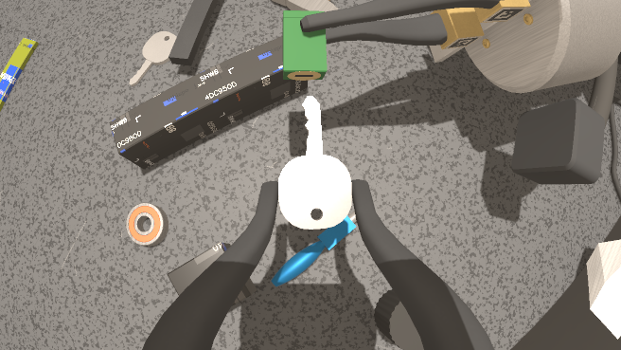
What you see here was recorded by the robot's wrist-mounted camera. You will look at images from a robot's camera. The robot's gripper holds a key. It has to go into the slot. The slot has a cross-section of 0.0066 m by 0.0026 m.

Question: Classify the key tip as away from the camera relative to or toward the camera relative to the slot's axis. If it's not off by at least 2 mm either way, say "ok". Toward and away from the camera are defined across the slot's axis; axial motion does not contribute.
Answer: toward
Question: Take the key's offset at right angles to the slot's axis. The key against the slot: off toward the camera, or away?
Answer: toward the camera
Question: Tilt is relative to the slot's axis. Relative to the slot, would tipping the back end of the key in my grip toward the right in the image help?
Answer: No
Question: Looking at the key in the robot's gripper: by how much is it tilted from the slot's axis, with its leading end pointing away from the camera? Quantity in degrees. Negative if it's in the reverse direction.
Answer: 3
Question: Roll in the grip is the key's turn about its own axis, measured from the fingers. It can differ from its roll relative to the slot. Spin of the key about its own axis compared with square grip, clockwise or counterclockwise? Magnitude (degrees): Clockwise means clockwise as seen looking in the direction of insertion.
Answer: clockwise, 6°
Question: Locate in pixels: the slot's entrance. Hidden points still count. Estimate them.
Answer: [304, 75]
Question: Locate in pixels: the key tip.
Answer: [309, 96]
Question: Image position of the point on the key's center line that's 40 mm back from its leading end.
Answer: [316, 216]
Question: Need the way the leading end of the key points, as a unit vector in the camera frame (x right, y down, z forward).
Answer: [-0.05, -1.00, 0.01]
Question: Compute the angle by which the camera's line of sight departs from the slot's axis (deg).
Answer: 74°
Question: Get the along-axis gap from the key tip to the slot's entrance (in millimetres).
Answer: 9.5 mm
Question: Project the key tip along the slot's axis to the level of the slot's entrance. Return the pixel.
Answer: [309, 70]
